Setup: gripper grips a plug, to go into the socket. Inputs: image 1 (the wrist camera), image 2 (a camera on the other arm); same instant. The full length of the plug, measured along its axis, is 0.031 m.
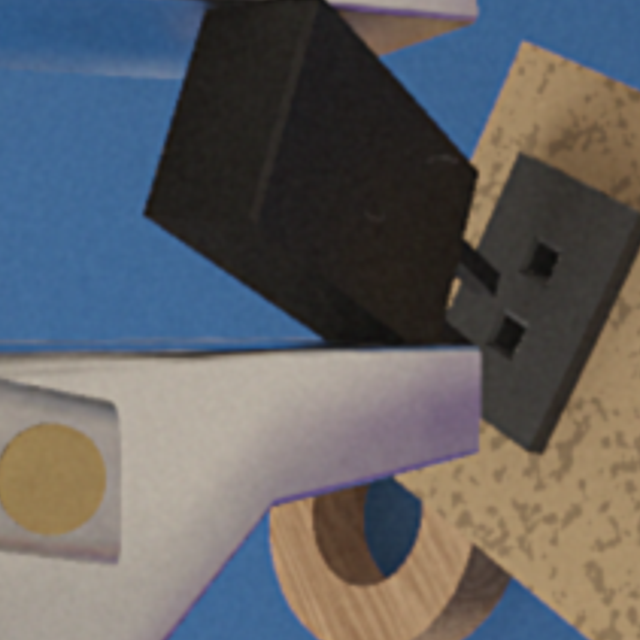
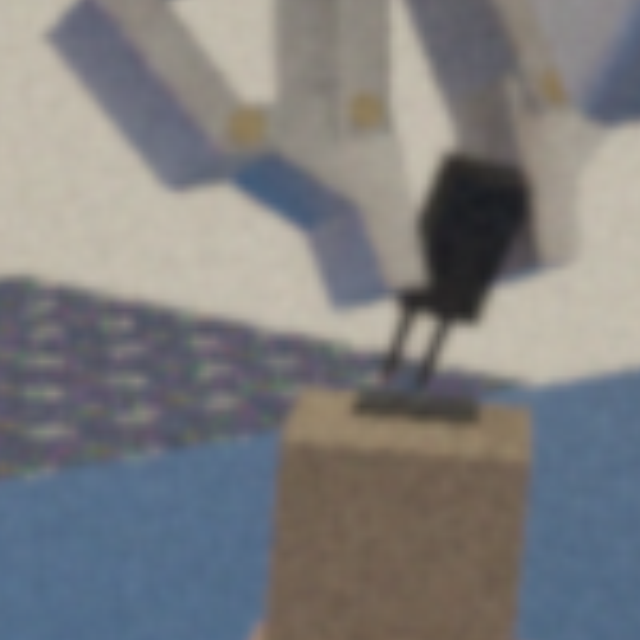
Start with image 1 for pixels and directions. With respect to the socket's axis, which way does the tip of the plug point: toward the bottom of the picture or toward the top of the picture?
down
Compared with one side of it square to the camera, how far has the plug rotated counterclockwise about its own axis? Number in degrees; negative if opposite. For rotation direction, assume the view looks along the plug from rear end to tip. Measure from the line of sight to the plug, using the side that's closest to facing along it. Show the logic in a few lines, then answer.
Across its tip, its midline runs from (465, 373) to (489, 273)
Square to the camera, that would run from (442, 362) to (513, 283)
So it's rolled about 32° counterclockwise
Answer: 32
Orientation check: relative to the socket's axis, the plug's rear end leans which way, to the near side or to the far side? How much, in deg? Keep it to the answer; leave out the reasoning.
17 degrees to the near side
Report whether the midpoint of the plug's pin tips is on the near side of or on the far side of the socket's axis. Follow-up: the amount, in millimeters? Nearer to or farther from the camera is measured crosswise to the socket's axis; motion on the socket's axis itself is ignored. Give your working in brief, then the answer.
Image 1: tip at (477, 322), socket at (523, 297)
Image 2: tip at (401, 381), socket at (418, 401)
Let g be the gap along the axis, d the offset away from image 1's camera, and s the offset downward in image 1
s ≈ 2.2 mm
In image 1 it looks 2.4 mm out along the axis: 0.65 g + 0.76 d - 0.01 s = 2.4
In image 2 it looks 2.3 mm out along the axis: 0.98 g + 0.19 d - 0.04 s = 2.3
Solving: g = 2.2 mm, d = 1.3 mm
Answer: 1.3 mm to the far side
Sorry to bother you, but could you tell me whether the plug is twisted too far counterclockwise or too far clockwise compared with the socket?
Counterclockwise
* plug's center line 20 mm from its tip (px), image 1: (339, 198)
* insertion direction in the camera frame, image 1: [0.77, 0.17, 0.62]
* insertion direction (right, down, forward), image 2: [-0.09, 0.99, 0.13]
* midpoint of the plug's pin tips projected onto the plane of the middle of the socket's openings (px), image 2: (399, 398)
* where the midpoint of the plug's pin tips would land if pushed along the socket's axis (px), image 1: (500, 328)
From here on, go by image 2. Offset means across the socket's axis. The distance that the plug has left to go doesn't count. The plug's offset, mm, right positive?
-2.4 mm
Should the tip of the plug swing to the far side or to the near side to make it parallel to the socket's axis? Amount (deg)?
14 degrees to the near side
